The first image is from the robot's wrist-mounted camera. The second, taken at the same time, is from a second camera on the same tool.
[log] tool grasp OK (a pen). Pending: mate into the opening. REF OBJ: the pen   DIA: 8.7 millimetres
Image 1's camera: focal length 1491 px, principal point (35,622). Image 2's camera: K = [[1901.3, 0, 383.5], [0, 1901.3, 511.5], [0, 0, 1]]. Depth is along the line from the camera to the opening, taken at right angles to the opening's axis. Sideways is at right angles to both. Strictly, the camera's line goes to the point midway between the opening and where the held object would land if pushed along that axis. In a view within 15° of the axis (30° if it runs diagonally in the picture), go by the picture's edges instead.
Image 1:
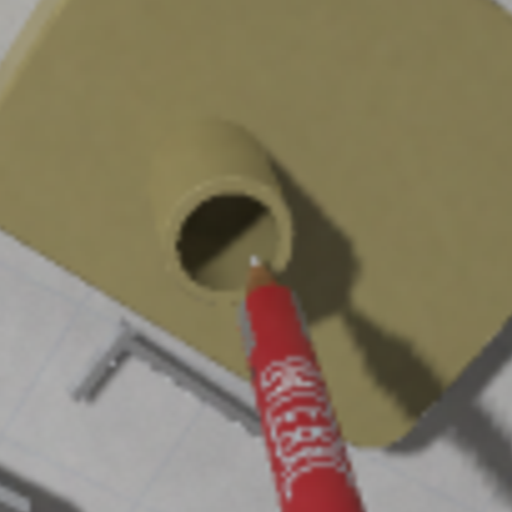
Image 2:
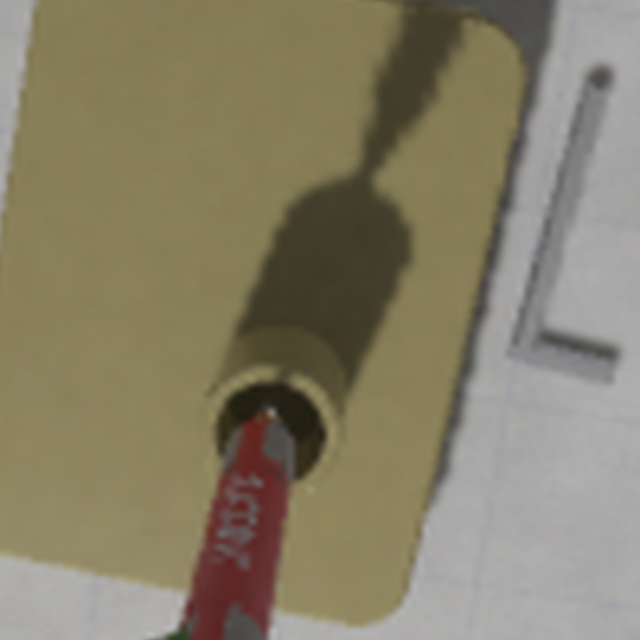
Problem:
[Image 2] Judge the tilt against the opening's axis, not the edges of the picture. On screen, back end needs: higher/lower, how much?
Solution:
Higher, 2.0°

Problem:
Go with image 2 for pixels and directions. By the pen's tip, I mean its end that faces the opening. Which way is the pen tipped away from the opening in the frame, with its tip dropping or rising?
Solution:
rising

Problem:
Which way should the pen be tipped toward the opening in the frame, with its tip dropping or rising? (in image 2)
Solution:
dropping

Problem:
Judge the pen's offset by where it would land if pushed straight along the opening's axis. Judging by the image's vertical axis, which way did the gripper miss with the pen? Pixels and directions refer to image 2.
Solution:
Up

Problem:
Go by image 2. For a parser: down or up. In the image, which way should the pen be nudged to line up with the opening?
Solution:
down
